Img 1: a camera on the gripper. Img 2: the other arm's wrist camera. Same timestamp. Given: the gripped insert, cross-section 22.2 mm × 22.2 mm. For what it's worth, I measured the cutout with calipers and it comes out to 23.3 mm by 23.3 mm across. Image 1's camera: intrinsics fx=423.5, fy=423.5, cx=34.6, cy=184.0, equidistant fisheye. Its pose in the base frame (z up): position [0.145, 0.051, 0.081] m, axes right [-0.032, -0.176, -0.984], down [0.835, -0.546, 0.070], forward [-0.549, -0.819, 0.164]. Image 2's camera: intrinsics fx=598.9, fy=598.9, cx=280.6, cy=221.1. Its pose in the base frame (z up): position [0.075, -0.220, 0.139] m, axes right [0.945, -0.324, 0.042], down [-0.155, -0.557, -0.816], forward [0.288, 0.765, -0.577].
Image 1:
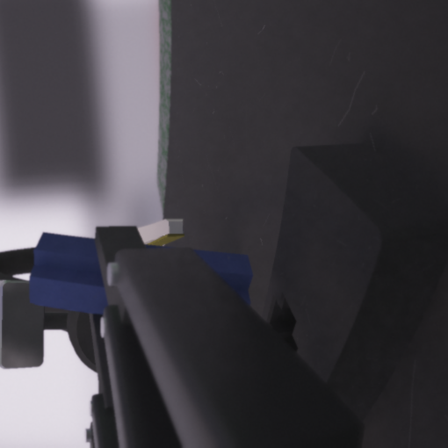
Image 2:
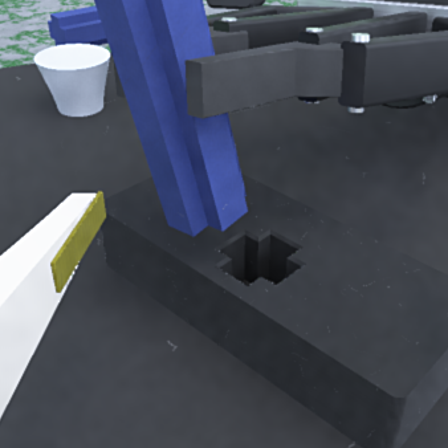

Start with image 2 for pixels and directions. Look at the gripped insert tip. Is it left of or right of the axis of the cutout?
left
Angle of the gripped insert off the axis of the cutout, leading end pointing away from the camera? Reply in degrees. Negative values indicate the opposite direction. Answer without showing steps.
1
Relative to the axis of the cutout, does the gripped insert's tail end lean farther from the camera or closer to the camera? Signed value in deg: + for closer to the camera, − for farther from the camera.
1
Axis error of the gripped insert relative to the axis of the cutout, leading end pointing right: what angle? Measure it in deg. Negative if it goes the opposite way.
11
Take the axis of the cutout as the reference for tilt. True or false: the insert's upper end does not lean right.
true
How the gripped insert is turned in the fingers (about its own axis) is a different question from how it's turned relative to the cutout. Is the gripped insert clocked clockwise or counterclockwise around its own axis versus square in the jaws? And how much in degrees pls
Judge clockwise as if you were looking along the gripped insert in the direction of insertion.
0 degrees
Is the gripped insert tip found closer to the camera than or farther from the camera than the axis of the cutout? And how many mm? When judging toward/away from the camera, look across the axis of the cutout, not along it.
3.9 mm farther
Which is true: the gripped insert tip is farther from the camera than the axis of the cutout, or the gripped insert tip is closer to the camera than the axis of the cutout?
farther
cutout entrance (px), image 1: (280, 334)
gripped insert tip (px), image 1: (241, 292)
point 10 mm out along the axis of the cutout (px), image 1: (253, 338)
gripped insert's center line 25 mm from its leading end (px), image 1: (165, 285)
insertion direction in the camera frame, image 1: [0.98, -0.07, -0.16]
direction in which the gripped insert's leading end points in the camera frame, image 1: [0.96, 0.10, -0.24]
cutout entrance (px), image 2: (259, 256)
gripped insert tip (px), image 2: (208, 210)
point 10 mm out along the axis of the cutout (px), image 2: (260, 229)
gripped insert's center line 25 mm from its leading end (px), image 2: (187, 135)
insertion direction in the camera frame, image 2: [-0.04, 0.82, 0.58]
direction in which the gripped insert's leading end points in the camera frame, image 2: [0.15, 0.79, 0.60]
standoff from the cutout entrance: 14.3 mm
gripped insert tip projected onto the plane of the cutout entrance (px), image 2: (209, 248)
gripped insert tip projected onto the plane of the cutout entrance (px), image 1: (281, 287)
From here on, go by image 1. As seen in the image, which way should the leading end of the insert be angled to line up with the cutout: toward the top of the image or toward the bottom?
top
